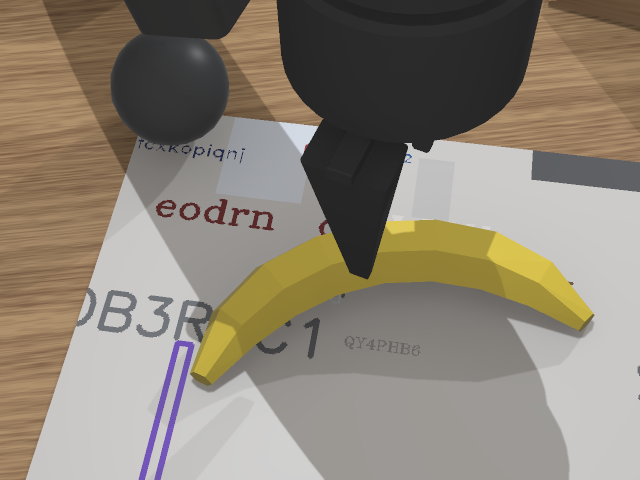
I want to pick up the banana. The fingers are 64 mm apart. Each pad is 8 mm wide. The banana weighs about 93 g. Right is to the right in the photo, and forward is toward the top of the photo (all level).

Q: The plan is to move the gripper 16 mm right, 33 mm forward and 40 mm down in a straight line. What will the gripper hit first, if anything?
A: The banana
